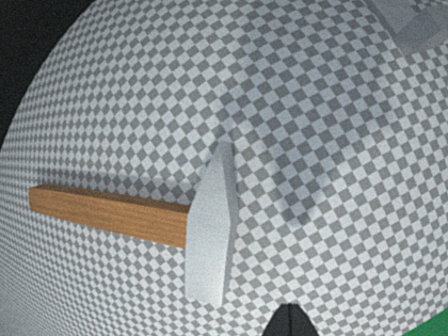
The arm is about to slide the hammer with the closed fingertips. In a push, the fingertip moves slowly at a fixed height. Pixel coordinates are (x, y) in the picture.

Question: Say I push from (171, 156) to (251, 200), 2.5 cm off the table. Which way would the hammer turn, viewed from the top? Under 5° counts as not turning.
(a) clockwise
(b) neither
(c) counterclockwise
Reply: a
